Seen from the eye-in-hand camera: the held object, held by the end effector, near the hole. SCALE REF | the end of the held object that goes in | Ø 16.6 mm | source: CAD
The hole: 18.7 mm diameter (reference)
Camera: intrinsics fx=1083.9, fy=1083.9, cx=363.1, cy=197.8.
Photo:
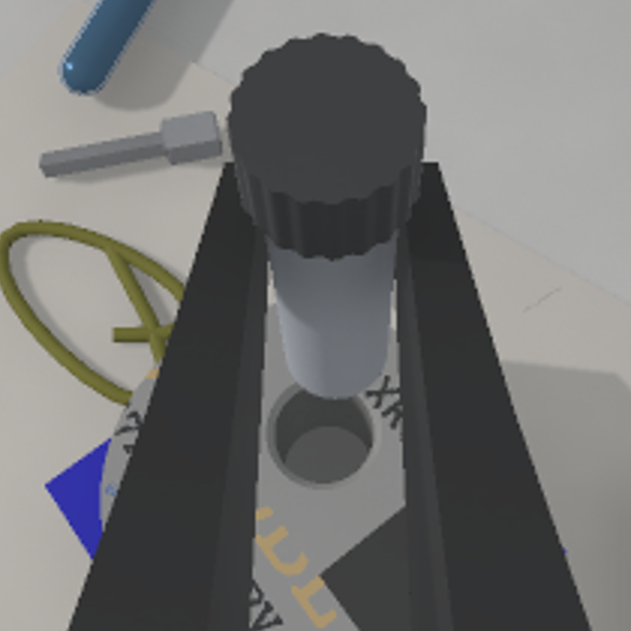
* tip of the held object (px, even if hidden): (336, 351)
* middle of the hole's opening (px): (324, 431)
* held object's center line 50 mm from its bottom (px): (330, 212)
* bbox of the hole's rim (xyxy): [273, 382, 374, 481]
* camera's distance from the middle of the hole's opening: 20.5 cm
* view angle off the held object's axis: 19.4°
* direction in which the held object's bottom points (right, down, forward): [-0.01, 0.46, 0.89]
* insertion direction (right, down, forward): [0.00, 0.45, 0.89]
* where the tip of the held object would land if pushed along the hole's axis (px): (339, 403)

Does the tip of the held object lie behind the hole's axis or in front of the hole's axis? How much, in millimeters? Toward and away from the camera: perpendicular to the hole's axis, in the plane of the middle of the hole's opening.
behind, 5.0 mm

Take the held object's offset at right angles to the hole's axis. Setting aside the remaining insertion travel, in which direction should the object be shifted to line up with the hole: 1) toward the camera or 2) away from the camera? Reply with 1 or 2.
1

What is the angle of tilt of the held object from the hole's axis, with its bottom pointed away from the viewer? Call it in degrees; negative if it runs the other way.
-0.8
